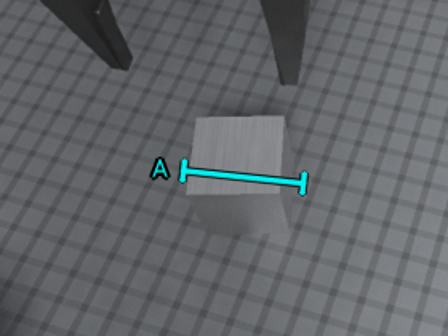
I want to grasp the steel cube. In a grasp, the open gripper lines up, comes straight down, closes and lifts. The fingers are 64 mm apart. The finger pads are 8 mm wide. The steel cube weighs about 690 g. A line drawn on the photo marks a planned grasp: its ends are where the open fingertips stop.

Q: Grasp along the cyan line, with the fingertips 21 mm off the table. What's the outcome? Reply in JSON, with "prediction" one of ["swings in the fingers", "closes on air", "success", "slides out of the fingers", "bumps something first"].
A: {"prediction": "success"}
